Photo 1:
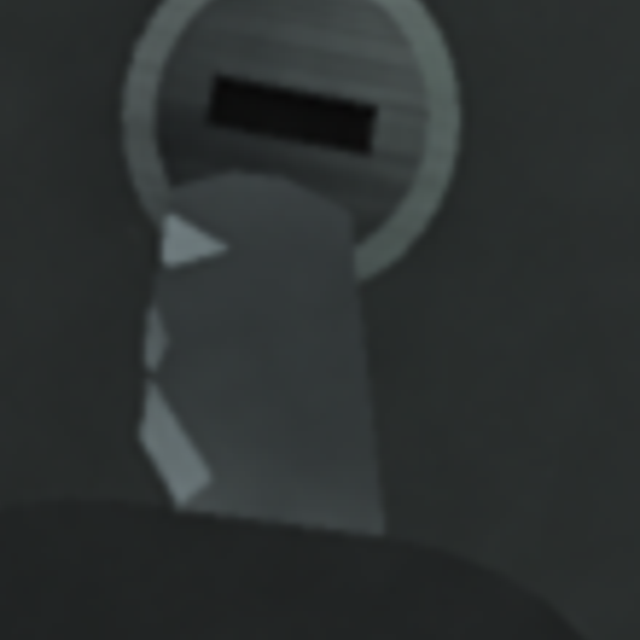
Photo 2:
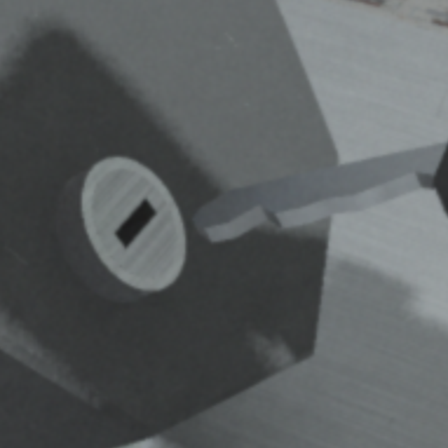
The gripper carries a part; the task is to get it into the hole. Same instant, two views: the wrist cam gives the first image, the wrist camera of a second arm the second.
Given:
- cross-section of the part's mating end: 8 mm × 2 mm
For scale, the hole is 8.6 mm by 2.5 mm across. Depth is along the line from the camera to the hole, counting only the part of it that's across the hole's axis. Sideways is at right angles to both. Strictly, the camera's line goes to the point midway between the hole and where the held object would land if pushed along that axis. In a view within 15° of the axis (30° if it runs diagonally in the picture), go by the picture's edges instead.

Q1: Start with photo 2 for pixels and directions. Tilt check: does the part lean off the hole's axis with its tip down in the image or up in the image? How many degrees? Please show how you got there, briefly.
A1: Tip at [199, 220]
20 mm back along its center line: [353, 187]
If it were straight, that would be at [339, 159]
The difference has a component of 31.0 px down in the image
At about 9.55 px/mm, that's 31.0 / 9.55 = 3.2 mm
Its rear end leans asin(3.2 / 20) = 9° that way, so its tip points up in the image
Final answer: up, 9°
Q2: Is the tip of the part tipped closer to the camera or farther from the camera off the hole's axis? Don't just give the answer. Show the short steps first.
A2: If it were straight, the part would be seen about 53° from end-on
It's seen about 56° from end-on
Its rear end leans 56 - 53 = 3° farther from the camera, so its tip points closer to the camera
Final answer: closer
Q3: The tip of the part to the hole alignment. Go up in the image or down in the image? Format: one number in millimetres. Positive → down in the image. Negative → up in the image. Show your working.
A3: Tip at [199, 220], hole at [135, 222]
Gap along the axis ≈ 9.5 mm
Pushed straight in, it lands at [142, 246]
Its miss has a component of 24.6 px down in the image
Scale that way ≈ 8.27 px/mm
Offset = 24.6 / 8.27 = 3.0 mm
Final answer: -3.0
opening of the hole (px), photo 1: [291, 114]
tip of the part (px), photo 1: [257, 197]
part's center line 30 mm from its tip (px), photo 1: [246, 556]
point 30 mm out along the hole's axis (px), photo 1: [330, 231]
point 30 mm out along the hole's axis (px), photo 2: [334, 130]
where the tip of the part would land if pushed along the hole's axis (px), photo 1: [252, 163]
